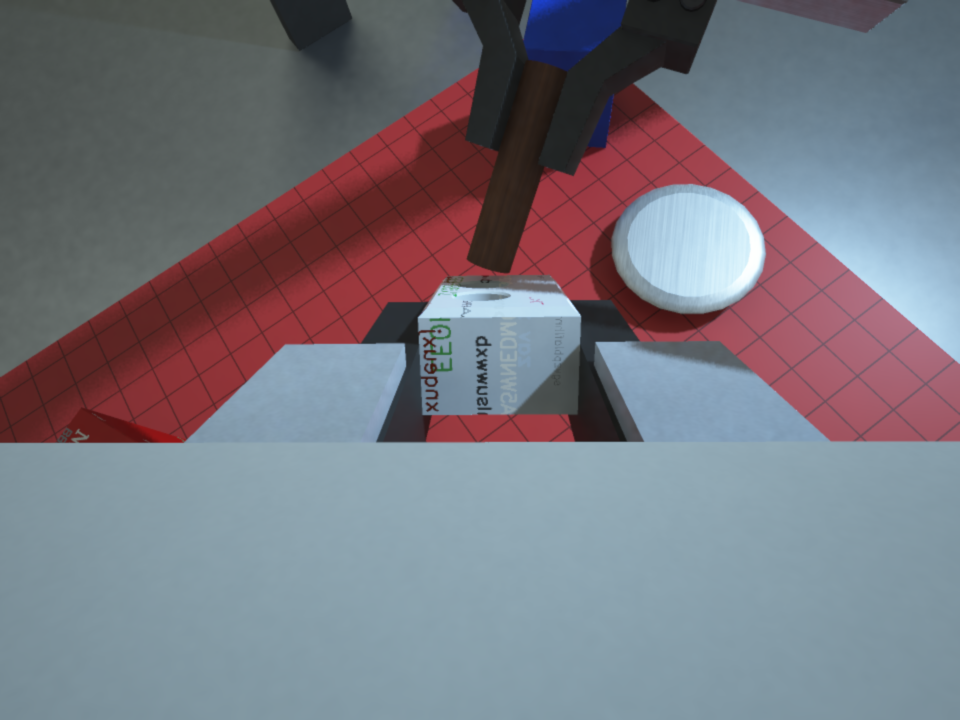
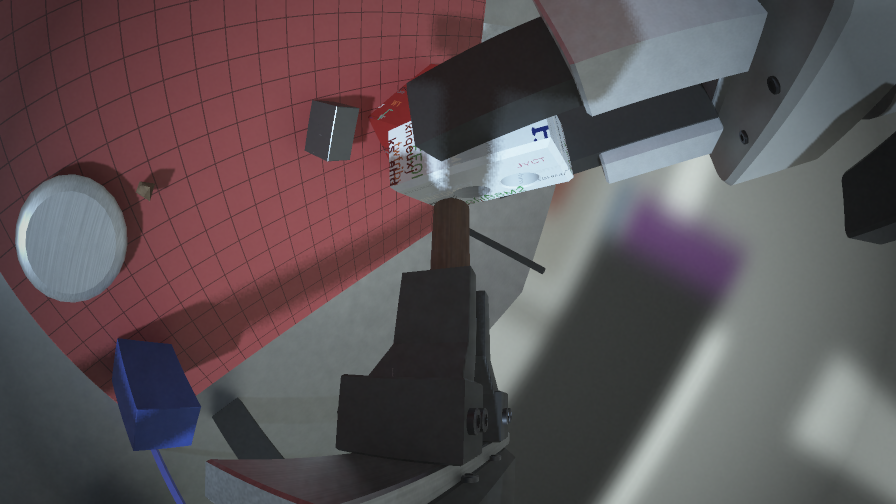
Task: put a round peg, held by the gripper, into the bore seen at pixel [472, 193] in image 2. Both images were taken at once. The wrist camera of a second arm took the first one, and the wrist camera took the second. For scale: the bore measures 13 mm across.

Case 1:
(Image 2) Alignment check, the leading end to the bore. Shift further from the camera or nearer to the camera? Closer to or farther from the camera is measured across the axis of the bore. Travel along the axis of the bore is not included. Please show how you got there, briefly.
Image 2: leading end at [451, 208], bore at [472, 193]
Image 1: leading end at [488, 265], bore at [483, 284]
Let g be the gap along the axis, d the offset away from image 2's camera, and s the offset to the right in image 2
s ≈ -7.8 mm
In image 2 it looks 4.6 mm out along the axis: 0.94 g + 0.33 d + 0.01 s = 4.6
In image 1 it looks 1.5 mm across the axis (right is positive): -0.88 d - 0.48 s = 1.5
Solving: g = 4.1 mm, d = 2.6 mm
Answer: nearer
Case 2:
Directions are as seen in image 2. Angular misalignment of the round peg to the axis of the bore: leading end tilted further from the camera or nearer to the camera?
further
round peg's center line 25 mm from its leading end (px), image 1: [516, 175]
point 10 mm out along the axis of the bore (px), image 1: [482, 246]
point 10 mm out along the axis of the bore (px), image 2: [475, 220]
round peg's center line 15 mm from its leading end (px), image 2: [450, 245]
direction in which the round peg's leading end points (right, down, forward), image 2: [0.03, -0.89, 0.45]
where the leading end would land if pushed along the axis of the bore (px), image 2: [450, 197]
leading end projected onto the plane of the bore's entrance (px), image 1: [488, 280]
